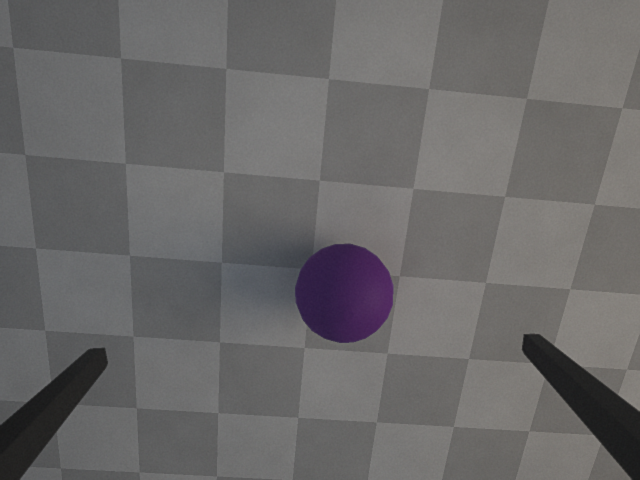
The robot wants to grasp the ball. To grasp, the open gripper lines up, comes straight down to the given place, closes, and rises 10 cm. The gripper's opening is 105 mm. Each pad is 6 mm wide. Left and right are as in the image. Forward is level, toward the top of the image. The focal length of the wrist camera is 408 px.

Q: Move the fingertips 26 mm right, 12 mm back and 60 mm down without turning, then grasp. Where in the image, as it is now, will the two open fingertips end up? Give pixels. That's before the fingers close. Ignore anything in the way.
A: [248, 296] and [507, 288]

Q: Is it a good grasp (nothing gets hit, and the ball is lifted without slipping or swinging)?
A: Yes.

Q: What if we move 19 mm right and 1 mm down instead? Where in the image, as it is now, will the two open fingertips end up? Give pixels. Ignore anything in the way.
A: [184, 351] and [592, 337]

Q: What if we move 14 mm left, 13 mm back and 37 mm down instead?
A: [123, 327] and [426, 318]

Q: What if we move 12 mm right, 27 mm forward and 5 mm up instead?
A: [134, 261] and [604, 247]

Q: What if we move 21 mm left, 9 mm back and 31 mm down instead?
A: [90, 327] and [410, 317]

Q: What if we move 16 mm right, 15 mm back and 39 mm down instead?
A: [211, 328] and [506, 319]

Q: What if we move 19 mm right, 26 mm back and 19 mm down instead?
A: [207, 391] and [538, 380]

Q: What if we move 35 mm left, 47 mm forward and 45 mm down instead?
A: [41, 150] and [368, 142]

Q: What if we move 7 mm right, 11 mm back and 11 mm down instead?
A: [153, 368] and [520, 356]
